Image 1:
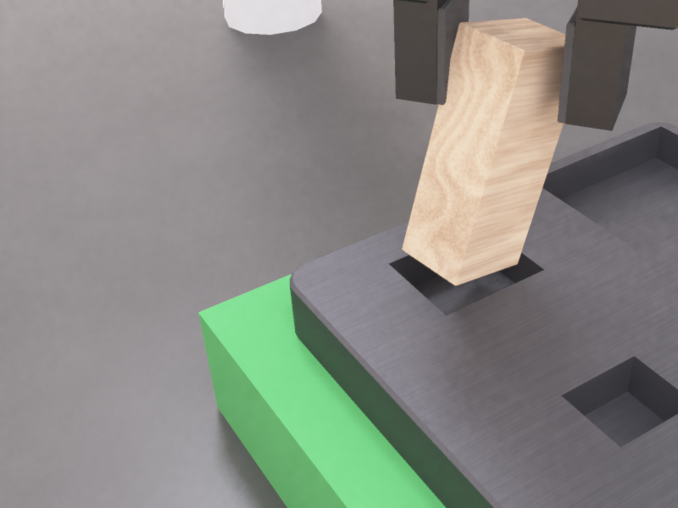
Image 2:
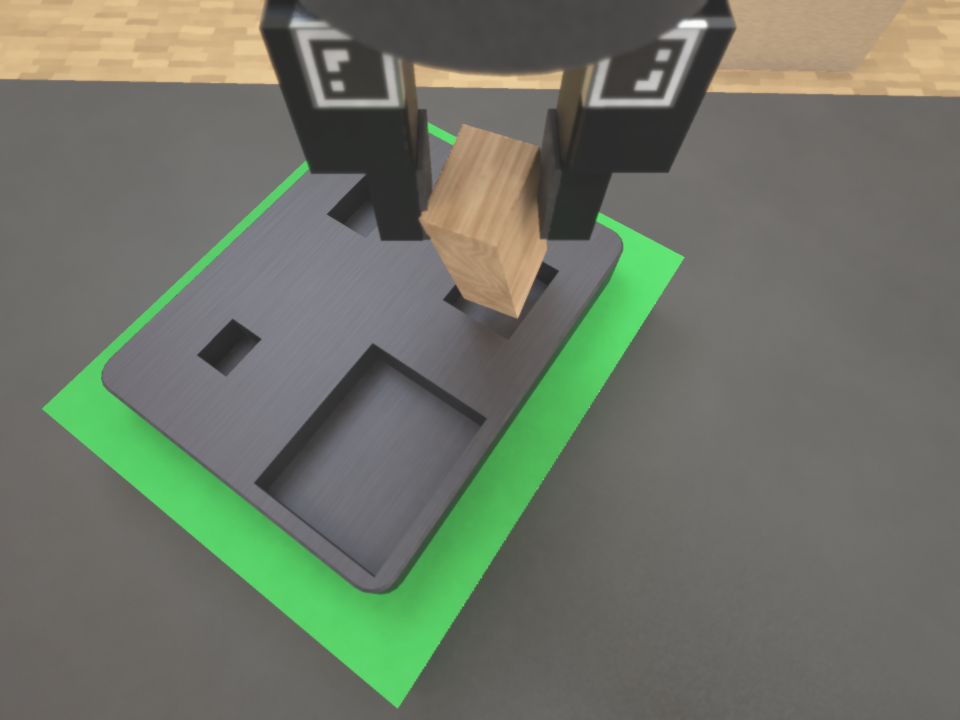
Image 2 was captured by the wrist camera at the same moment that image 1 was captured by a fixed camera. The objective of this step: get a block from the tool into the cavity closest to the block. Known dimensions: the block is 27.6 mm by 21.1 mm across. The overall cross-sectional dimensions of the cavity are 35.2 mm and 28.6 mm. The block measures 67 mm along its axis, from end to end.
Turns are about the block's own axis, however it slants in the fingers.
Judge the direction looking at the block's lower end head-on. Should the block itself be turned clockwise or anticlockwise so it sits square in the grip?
clockwise
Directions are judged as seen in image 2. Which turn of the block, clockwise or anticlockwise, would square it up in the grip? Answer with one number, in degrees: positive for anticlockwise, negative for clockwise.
23.9
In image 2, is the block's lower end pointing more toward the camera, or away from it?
away
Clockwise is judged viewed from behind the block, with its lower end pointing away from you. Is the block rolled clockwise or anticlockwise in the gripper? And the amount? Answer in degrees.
clockwise, 23.9°
